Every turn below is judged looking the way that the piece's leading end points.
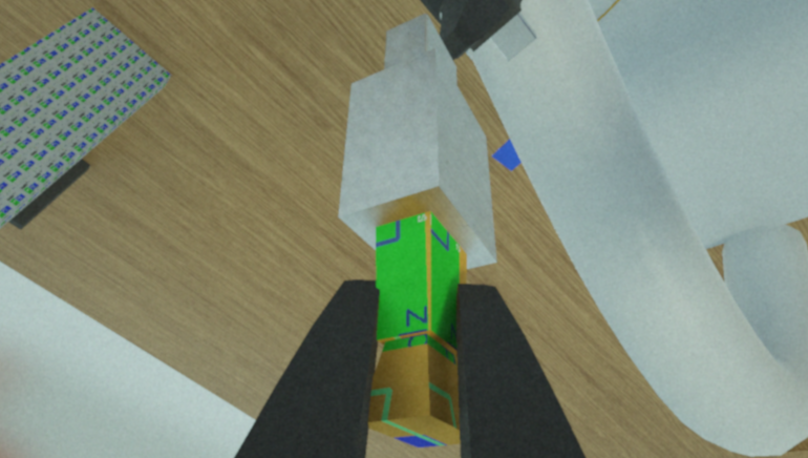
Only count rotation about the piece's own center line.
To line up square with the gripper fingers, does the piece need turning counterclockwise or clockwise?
clockwise
